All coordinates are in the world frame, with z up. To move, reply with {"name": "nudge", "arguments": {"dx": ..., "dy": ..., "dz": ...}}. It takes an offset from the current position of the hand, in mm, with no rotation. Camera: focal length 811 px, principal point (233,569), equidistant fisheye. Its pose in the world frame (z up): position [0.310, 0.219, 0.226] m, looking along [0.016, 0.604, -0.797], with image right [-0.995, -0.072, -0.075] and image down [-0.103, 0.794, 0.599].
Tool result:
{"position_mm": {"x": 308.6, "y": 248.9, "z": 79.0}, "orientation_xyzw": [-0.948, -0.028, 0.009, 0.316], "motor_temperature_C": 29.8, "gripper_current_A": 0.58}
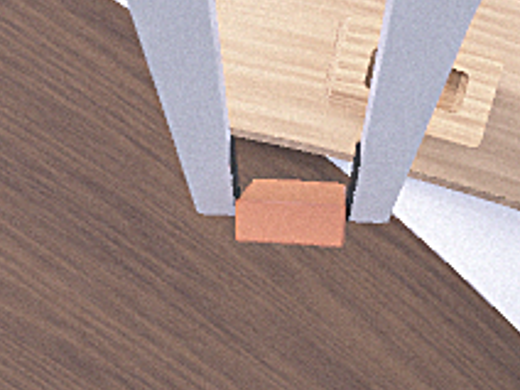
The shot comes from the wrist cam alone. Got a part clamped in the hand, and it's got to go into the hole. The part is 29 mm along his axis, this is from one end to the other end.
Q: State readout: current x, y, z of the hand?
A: {"x": 308.6, "y": 248.9, "z": 79.0}

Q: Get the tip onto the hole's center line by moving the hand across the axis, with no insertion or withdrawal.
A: {"name": "nudge", "arguments": {"dx": -21.0, "dy": -27.4, "dz": 0.0}}

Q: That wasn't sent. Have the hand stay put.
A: {"name": "nudge", "arguments": {"dx": 0.0, "dy": 0.0, "dz": 0.0}}
